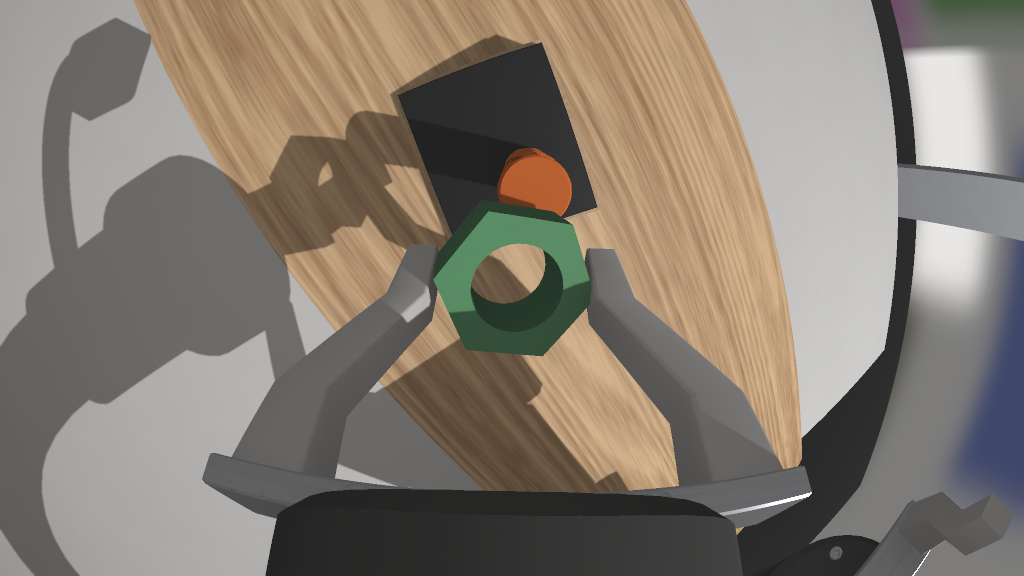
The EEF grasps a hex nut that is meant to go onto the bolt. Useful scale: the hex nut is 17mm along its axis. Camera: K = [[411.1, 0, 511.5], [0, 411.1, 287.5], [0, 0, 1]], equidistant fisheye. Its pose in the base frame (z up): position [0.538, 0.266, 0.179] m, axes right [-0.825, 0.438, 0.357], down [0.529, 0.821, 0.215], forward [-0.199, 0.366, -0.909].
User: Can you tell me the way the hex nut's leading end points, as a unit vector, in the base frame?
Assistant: [-0.23, -0.02, -0.97]

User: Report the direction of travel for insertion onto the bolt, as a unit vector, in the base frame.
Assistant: [-0.38, 0.05, -0.92]

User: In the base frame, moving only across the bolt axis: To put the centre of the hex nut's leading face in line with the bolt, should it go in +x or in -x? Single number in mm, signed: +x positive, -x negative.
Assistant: -14.0

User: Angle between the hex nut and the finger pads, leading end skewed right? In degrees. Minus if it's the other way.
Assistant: -10

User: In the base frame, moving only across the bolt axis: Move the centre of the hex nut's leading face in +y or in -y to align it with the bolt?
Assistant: -y

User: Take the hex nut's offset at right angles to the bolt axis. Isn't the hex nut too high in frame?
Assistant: No

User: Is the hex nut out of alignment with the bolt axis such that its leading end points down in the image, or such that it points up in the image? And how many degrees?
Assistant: 0°

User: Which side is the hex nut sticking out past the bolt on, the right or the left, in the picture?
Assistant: left

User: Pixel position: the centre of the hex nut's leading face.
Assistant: x=506, y=266

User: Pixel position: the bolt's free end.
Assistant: x=535, y=191

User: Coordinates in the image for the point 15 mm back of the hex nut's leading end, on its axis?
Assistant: x=516, y=286

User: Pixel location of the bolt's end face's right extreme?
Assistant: x=569, y=192

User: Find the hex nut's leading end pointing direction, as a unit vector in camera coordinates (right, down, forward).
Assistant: [-0.16, -0.35, 0.92]

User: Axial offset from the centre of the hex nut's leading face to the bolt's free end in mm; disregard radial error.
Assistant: Unclear from nearly end-on: roughly 3 to 15 mm. A look from the side would settle it.

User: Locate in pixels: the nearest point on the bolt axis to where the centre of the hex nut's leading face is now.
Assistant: x=536, y=194

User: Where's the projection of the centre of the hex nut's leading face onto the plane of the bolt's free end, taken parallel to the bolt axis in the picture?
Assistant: x=506, y=259
